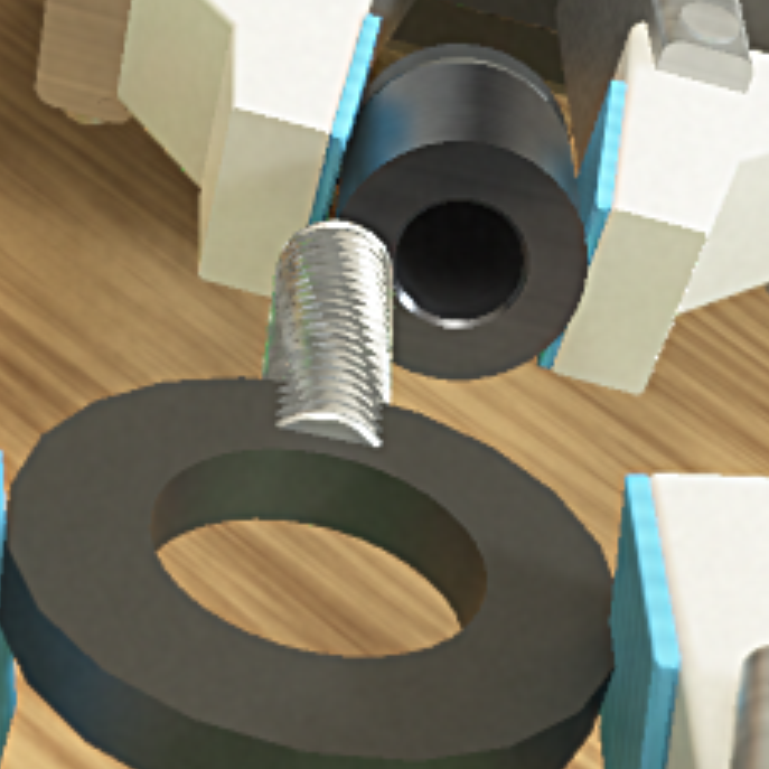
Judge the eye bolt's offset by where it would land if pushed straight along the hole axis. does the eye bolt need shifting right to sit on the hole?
yes
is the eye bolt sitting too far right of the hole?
no
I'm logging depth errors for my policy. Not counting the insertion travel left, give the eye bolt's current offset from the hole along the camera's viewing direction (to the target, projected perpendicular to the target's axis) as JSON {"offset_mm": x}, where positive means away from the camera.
{"offset_mm": 1}
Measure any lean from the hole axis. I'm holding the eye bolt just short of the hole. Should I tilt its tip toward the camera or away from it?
Away from the camera.
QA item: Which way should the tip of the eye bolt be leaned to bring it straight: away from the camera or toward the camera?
The tip should be leaned 5° away from the camera.
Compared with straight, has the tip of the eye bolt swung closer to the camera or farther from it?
closer
